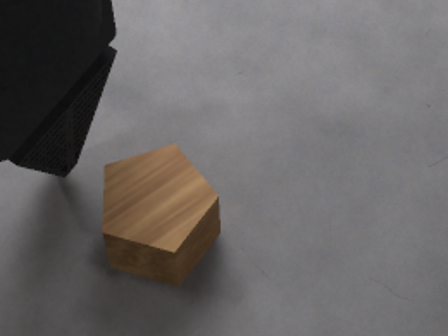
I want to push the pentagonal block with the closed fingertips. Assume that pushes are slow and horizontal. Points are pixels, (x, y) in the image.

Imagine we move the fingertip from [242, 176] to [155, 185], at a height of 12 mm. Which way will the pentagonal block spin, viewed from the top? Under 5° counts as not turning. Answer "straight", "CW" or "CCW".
CCW
